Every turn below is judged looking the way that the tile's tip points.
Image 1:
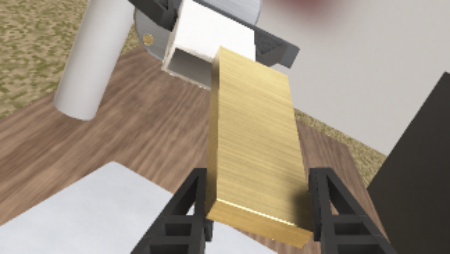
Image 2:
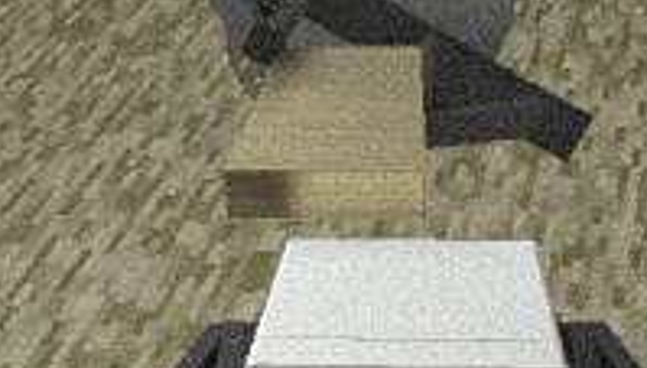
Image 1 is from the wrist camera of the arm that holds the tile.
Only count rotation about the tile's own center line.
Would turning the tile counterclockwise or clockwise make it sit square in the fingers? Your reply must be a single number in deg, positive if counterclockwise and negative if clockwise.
28
